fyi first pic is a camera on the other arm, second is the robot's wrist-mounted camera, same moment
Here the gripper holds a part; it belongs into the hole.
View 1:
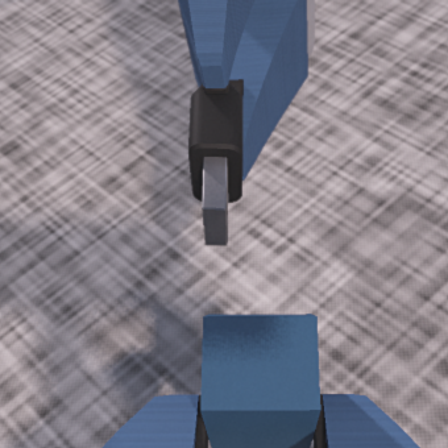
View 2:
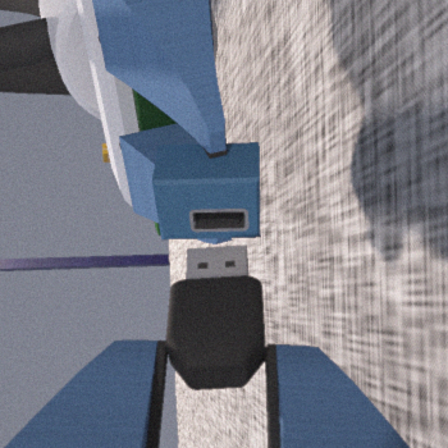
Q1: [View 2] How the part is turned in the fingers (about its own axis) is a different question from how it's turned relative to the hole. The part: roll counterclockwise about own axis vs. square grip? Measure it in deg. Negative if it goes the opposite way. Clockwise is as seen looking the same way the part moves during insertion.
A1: 7

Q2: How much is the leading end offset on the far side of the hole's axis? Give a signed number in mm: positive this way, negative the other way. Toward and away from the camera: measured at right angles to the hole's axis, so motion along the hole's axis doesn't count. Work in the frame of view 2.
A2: -11.1

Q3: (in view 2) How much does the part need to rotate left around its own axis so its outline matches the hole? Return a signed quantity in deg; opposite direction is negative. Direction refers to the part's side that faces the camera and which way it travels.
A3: -2

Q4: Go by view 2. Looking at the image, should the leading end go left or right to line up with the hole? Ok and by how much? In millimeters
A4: left, 0.1 mm
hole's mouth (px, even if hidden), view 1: [274, 349]
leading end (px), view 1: [215, 228]
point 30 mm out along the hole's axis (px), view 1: [272, 205]
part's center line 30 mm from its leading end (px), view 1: [218, 106]
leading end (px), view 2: [217, 254]
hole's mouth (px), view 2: [219, 220]
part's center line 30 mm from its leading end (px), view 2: [216, 370]
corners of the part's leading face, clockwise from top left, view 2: [186, 247], [246, 243], [248, 261], [189, 264]
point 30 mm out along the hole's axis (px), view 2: [214, 308]
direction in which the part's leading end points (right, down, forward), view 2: [-0.01, -0.74, 0.68]
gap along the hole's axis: 25.7 mm
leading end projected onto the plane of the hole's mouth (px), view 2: [222, 181]
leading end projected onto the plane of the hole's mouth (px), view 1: [212, 352]

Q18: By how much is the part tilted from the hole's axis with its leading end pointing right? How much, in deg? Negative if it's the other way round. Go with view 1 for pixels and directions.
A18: 0
